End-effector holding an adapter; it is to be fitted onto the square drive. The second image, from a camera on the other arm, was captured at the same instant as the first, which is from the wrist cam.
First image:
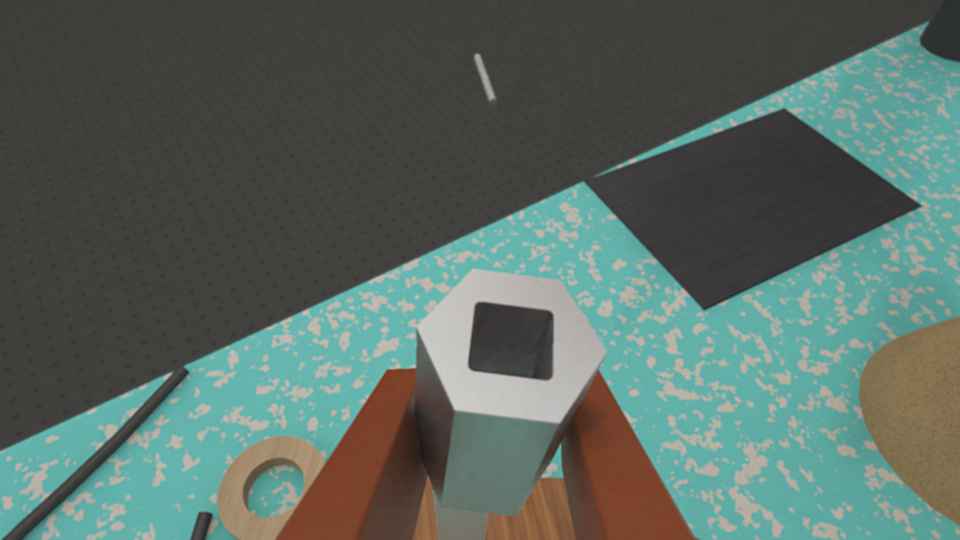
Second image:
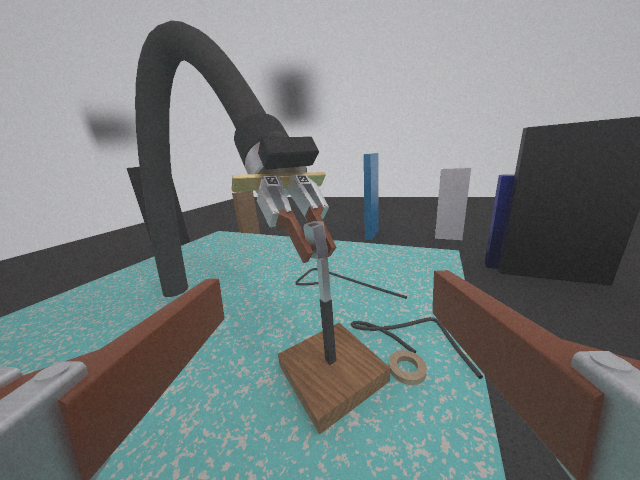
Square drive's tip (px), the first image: [461, 463]
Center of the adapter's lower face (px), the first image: [483, 450]
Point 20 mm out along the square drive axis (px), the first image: [459, 408]
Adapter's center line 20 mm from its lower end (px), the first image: [498, 393]
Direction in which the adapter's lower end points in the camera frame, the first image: [-0.10, 0.62, 0.78]
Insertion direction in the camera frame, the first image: [-0.01, 0.64, 0.77]
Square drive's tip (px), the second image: [322, 258]
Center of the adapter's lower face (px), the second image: [318, 254]
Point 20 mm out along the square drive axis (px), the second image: [320, 240]
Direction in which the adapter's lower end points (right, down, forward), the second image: [0.16, 0.92, 0.35]
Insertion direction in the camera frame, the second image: [0.08, 0.94, 0.33]
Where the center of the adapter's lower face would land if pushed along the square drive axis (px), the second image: [319, 259]
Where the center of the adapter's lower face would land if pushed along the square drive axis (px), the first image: [482, 462]
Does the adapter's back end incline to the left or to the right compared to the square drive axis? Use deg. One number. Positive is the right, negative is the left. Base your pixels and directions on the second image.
-5
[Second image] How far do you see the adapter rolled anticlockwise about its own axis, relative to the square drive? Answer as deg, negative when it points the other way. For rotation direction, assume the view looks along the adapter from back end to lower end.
-5
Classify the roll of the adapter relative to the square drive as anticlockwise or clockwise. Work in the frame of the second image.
Clockwise
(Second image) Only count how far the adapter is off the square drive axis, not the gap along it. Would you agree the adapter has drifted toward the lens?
Yes
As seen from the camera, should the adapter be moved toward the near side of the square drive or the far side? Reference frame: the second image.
far
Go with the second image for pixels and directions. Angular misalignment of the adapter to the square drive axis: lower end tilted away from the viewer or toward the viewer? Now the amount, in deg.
1° away
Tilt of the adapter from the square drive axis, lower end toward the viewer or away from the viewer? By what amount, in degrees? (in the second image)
1° away
